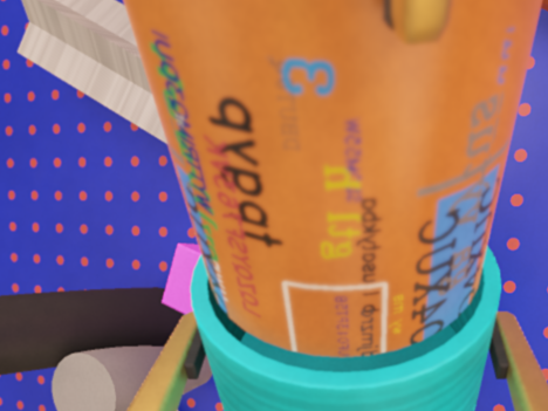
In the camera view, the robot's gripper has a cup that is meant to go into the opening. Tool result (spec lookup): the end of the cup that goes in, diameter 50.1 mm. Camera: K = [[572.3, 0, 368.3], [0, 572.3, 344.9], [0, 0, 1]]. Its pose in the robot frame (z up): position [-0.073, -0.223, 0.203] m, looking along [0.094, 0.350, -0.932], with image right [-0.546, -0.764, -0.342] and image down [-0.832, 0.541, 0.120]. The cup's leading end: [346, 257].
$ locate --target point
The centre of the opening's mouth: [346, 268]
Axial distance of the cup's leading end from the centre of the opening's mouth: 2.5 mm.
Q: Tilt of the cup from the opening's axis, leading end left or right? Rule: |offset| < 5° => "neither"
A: neither

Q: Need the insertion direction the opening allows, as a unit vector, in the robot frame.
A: [-0.50, 0.63, -0.60]

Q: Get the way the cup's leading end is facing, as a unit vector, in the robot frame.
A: [-0.50, 0.63, -0.60]
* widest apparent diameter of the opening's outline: 277 px
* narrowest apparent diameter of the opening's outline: 177 px
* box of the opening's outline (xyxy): [207, 194, 484, 371]
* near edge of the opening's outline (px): [350, 372]
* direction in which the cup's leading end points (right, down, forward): [0.00, 0.69, 0.73]
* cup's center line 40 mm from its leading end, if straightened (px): [337, 24]
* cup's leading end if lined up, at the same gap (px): [346, 257]
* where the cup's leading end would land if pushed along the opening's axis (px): [346, 268]
